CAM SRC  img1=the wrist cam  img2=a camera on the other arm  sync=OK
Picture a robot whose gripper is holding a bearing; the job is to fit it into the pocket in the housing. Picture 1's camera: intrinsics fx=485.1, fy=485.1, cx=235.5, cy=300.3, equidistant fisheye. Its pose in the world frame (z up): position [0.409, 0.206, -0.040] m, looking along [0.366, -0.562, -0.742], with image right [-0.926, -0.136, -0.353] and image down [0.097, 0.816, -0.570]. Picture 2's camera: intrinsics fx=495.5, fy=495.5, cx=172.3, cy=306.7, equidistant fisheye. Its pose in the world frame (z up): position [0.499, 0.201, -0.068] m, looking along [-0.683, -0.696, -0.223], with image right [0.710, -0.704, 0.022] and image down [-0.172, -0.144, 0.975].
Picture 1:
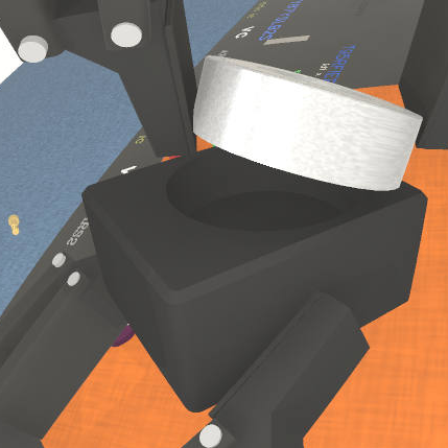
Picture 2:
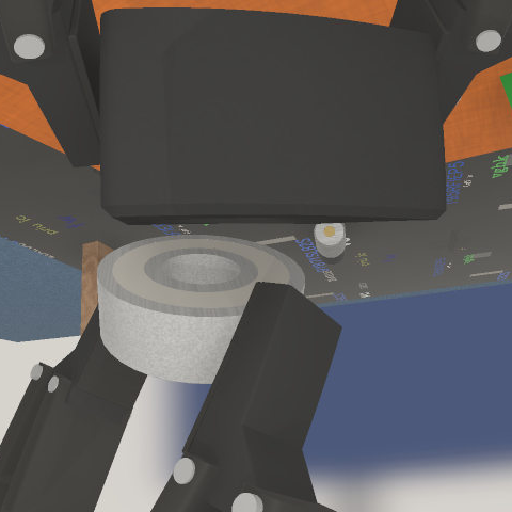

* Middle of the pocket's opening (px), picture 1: (265,179)
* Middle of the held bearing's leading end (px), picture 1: (297,148)
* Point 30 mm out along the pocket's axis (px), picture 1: (260,54)
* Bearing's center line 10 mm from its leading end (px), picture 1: (309,104)
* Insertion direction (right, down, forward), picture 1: [0.06, 0.77, 0.64]
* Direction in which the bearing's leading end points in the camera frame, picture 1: [-0.23, 0.84, 0.50]
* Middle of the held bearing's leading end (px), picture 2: (201,267)
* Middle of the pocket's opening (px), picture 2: (243,221)
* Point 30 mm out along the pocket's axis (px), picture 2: (244,354)
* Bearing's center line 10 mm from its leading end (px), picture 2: (199,307)
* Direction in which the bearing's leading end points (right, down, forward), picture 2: [0.01, -0.89, -0.45]
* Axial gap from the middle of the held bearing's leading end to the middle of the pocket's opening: 10.3 mm
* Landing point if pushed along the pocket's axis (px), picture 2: (200,221)
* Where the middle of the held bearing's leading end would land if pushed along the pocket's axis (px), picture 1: (296,190)
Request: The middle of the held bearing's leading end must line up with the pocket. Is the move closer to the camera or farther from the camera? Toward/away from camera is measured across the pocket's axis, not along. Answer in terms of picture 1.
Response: Farther
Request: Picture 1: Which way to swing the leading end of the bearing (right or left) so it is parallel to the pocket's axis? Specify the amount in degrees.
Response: 16° right
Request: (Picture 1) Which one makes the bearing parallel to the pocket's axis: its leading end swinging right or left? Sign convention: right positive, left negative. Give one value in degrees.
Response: 16
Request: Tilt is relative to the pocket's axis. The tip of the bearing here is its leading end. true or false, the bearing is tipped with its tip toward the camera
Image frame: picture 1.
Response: true
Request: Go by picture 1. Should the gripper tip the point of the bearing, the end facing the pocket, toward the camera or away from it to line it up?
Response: Away from it
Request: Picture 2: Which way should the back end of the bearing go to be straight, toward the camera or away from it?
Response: Toward the camera, by 18°.
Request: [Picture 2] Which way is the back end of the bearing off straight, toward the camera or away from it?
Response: Away from the camera, by 18°.
